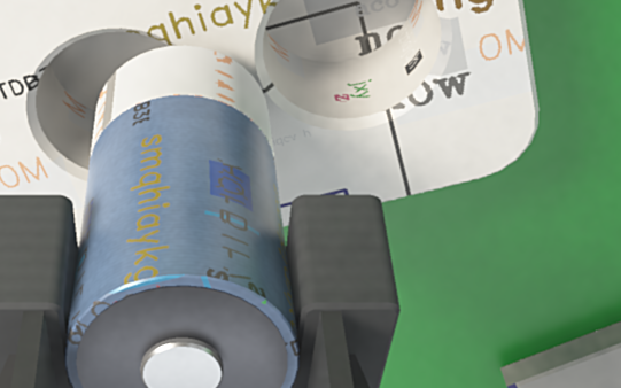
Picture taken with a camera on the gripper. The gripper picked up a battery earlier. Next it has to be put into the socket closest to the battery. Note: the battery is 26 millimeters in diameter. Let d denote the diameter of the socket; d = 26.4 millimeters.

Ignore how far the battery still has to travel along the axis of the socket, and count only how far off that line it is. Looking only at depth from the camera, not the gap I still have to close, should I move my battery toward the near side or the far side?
Toward the far side.

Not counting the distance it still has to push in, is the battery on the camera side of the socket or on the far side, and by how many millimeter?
On the camera side, 0.9 mm.

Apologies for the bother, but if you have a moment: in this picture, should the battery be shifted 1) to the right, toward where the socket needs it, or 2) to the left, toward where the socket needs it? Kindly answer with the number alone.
2
